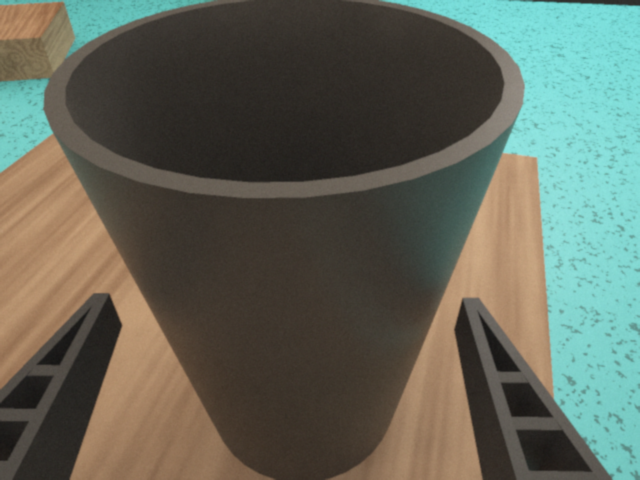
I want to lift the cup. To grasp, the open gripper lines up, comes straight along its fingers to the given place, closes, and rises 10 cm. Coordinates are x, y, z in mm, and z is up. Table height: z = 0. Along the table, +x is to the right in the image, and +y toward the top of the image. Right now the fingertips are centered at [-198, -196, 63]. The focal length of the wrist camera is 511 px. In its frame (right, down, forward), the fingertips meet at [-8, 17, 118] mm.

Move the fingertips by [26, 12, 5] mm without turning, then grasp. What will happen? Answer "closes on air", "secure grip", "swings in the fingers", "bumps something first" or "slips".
bumps something first
